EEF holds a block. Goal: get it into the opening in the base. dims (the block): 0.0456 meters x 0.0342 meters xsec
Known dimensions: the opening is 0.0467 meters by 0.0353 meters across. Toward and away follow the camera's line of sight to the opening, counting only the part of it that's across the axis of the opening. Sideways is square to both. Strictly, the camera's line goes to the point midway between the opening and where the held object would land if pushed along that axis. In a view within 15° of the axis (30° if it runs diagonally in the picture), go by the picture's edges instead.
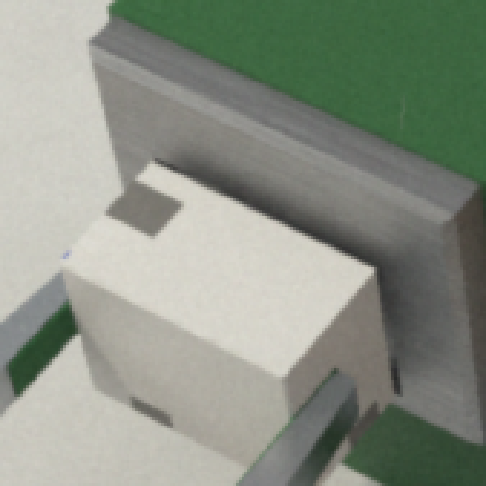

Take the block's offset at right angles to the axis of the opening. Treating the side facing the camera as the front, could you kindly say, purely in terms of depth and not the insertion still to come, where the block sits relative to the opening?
In front of it
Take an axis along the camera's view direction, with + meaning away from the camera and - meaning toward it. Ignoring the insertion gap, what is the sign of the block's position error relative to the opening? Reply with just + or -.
-
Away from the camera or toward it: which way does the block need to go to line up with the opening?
away
